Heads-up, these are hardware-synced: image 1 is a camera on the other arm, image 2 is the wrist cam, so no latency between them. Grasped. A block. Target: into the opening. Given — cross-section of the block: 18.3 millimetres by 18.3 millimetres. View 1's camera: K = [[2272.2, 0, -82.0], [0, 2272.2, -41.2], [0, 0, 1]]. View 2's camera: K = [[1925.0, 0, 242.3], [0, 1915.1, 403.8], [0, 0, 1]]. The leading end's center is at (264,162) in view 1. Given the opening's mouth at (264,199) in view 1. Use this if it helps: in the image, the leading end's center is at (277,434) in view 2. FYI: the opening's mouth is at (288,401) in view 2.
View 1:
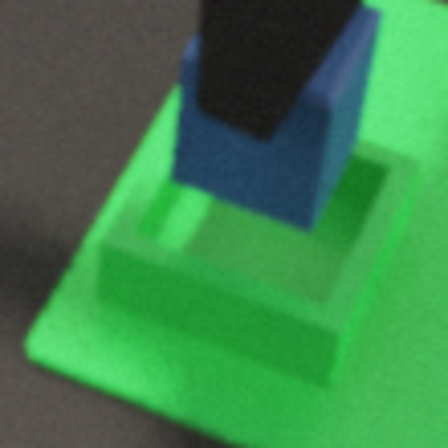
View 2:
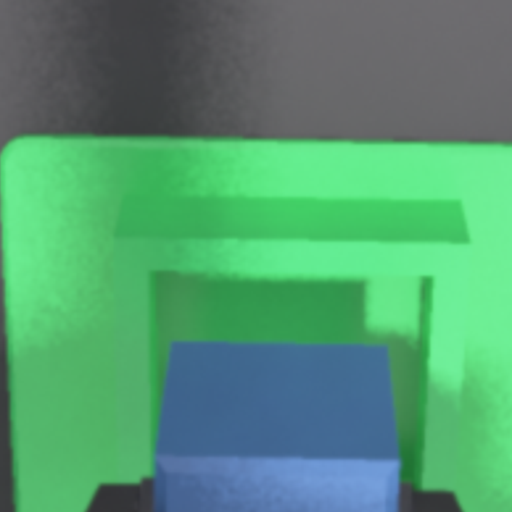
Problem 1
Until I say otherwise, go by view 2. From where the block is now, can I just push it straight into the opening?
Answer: Yes. It's lined up and straight, so push it straight in.
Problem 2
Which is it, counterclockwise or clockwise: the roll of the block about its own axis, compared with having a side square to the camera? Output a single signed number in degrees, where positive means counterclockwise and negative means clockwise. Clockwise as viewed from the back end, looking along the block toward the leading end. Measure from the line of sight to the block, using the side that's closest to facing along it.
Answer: 0
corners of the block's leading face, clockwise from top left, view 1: (226,97), (350,140), (304,231), (177,183)
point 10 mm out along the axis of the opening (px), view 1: (272,146)
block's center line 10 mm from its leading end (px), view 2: (276,488)
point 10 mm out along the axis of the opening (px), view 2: (287,451)
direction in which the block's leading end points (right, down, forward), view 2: [0.03, -0.43, 0.90]
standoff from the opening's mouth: 0.8 cm
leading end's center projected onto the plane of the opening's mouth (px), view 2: (278,396)
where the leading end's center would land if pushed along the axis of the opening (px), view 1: (258,203)
